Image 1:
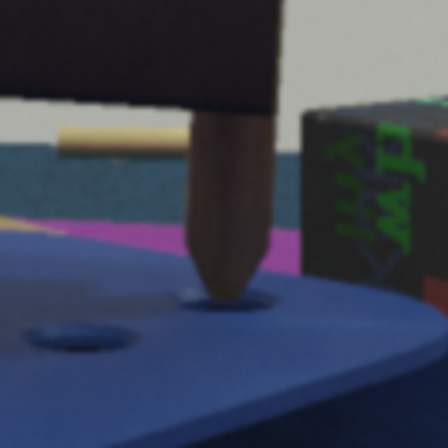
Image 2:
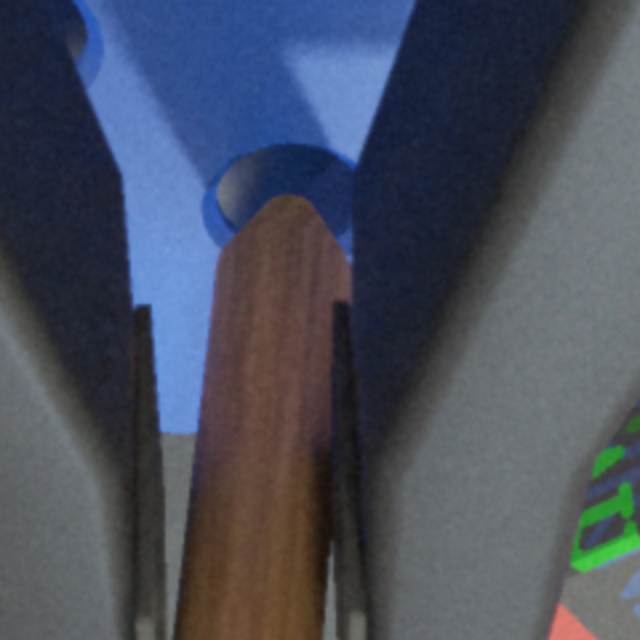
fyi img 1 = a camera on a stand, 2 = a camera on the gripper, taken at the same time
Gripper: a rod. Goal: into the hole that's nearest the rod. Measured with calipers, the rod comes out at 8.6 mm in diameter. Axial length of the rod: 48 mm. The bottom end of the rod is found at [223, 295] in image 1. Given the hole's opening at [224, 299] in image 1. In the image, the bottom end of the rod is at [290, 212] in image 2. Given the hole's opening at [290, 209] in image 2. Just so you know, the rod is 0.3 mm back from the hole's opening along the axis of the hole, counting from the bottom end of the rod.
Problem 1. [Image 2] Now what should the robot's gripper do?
Tilt the rod's tail end 6° right and 3° toward the camera, pivoting on its leading end. Then guide it straight in.
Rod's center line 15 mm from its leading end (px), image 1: [232, 146]
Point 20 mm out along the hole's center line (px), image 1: [225, 94]
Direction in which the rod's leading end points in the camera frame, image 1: [-0.04, 0.99, 0.15]
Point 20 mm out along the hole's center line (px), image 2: [301, 446]
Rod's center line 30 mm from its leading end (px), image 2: [252, 596]
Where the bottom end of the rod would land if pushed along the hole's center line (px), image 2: [290, 208]
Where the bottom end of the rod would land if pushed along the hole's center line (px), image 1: [223, 299]
